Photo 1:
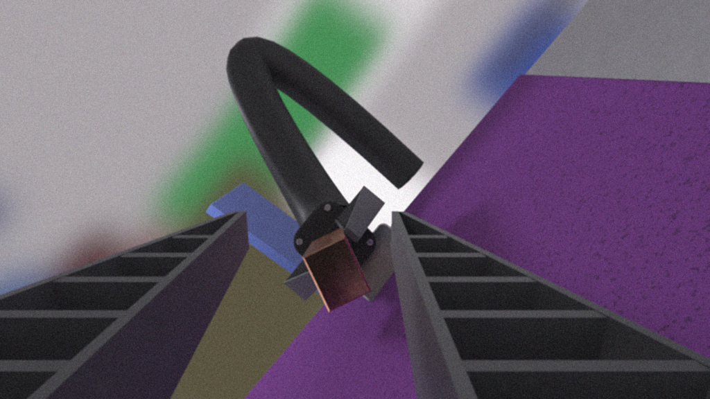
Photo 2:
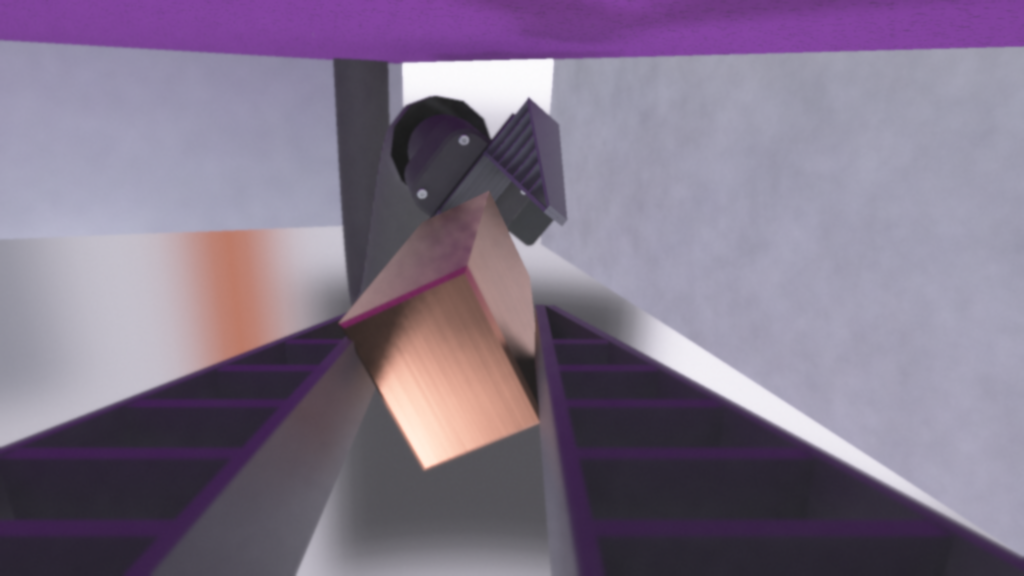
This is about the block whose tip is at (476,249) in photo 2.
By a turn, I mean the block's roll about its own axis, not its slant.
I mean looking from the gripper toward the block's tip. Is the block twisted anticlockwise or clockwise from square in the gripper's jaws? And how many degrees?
25° anticlockwise

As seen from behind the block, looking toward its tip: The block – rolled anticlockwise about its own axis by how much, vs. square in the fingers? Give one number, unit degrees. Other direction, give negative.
25

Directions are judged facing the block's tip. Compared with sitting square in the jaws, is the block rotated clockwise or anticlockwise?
clockwise

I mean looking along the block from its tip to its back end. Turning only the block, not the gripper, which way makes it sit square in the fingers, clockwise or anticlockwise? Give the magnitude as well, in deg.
25° anticlockwise
